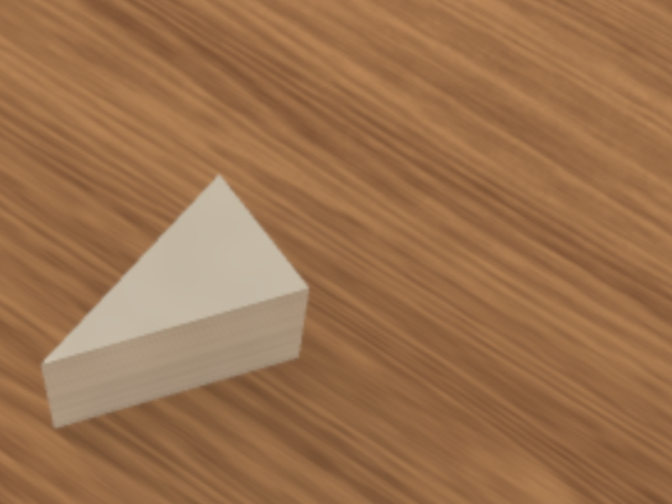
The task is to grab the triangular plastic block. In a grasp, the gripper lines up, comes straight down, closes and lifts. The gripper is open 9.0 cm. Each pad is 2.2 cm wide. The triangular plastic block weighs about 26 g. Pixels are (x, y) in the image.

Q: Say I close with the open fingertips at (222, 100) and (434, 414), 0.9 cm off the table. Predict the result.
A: The fingers miss it, and close on air.
